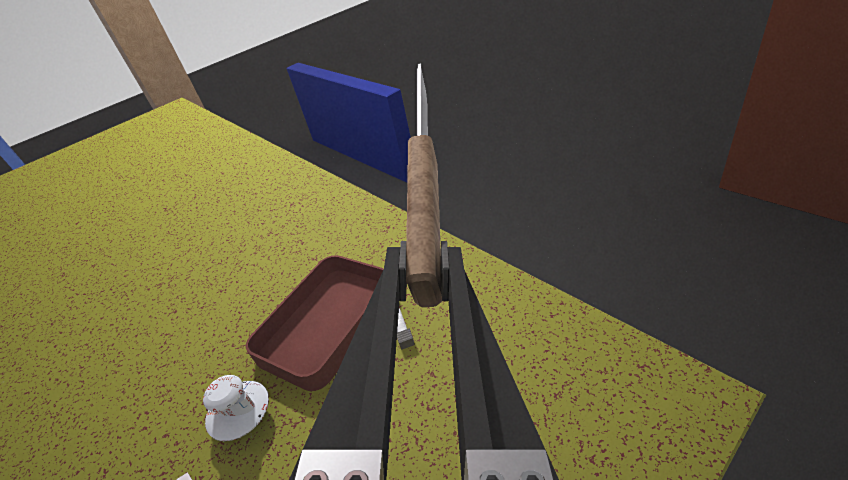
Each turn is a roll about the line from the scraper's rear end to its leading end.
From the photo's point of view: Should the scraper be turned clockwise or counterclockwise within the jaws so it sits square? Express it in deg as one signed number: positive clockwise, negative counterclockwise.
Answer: 10.3
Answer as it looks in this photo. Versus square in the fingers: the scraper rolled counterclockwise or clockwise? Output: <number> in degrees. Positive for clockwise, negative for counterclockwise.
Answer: -10.3
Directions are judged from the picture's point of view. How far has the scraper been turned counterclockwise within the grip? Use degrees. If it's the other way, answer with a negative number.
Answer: 10.3
